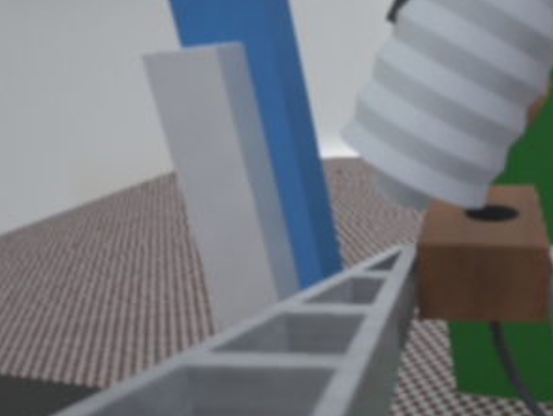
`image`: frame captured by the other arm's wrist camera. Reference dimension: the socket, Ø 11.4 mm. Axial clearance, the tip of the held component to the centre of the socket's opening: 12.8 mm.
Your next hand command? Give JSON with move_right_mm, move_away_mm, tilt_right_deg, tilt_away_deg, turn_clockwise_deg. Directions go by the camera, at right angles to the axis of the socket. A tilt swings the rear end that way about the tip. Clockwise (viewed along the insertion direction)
{"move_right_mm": 17.1, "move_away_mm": 29.3, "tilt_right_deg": -27, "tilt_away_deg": -4, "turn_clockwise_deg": 0}
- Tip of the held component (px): (399, 196)
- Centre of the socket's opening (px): (491, 212)
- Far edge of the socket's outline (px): (490, 204)
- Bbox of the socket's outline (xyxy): [465, 204, 517, 221]
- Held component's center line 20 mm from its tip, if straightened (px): (395, 69)
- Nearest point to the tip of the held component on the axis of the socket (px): (492, 154)
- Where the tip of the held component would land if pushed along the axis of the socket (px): (401, 267)
